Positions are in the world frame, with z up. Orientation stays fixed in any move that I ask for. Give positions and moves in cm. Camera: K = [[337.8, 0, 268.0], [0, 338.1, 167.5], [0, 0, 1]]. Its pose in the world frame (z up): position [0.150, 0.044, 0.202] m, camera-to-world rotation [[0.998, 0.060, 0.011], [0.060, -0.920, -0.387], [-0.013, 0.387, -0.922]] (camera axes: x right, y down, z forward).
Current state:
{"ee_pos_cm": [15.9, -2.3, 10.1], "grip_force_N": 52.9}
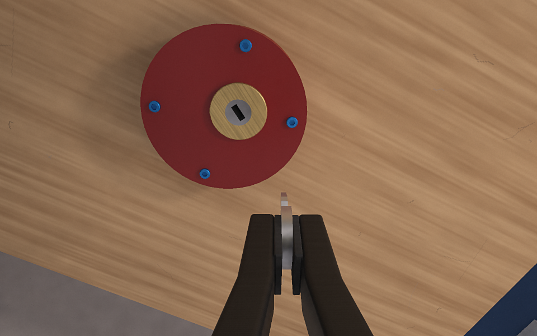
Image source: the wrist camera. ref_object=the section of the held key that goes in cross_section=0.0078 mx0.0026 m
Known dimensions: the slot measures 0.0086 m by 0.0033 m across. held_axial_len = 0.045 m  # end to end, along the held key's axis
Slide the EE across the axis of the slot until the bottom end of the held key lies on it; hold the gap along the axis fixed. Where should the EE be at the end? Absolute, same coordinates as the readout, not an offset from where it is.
[13.4, 0.3, 10.1]
